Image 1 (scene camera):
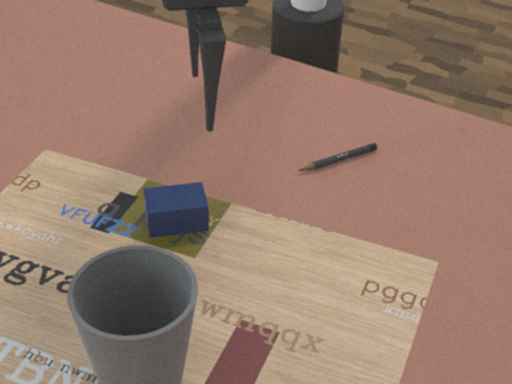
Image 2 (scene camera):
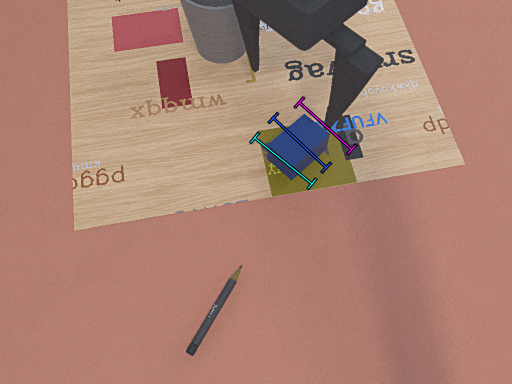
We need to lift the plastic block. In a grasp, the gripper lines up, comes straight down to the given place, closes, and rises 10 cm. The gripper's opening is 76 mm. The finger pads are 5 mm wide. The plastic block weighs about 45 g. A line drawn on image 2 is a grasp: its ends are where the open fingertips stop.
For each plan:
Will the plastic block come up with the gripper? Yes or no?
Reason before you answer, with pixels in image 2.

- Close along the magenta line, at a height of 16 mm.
Open fingertips: [299, 102] and [351, 149]
Way in: clear.
Between the pads: nothing. They close 7 mm to the side of it.
Answer: No
